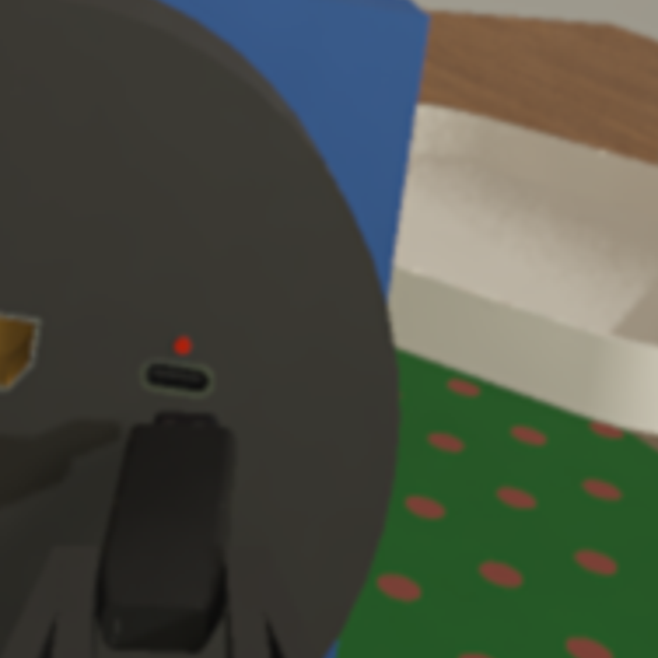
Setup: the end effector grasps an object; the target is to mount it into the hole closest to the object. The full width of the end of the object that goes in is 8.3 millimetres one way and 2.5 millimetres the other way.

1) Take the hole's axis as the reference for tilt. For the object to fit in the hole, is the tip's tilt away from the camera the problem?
Yes
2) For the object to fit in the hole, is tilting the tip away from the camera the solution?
No
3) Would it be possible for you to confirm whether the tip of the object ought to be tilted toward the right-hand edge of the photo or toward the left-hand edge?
It ought to be tilted toward the left-hand edge.
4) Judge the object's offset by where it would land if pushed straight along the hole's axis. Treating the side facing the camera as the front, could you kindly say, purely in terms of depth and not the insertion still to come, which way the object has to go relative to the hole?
Toward the front
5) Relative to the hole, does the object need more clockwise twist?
Yes.
